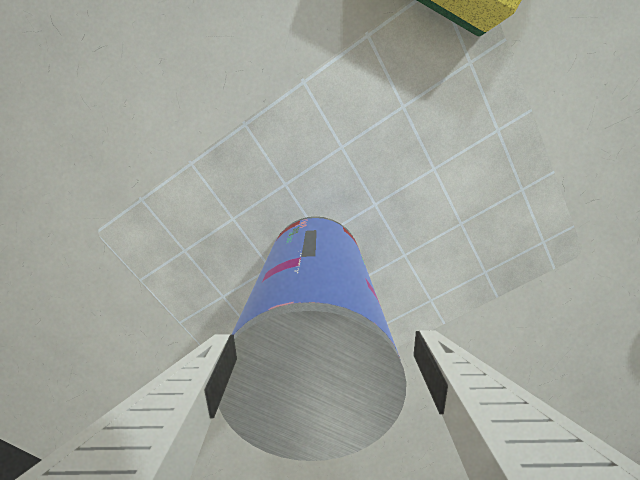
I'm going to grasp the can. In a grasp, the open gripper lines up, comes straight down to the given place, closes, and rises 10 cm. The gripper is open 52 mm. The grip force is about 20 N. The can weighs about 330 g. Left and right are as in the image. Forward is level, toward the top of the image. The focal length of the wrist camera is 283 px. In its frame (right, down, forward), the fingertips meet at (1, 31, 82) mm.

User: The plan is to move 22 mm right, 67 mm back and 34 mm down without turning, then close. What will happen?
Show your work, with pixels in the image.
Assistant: Open fingertips: (315, 414) and (423, 412)
Their height above the table: 95 mm
Way in: clear.
Between the pads: nothing. They close 4 mm to the side of it.
Answer: The fingers miss it, and close on air.

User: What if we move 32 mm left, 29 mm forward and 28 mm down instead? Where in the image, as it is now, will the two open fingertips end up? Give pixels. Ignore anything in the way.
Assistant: (161, 224) and (307, 220)

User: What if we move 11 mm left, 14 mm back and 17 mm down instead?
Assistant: (222, 346) and (365, 344)

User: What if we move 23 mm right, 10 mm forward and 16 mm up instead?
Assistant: (313, 356) and (544, 352)

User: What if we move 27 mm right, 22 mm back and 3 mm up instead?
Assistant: (328, 413) and (498, 410)

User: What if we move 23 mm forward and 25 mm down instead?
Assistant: (249, 243) and (398, 240)

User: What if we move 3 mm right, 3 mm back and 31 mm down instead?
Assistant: (265, 301) and (396, 298)

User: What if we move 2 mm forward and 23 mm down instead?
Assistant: (253, 298) and (394, 295)
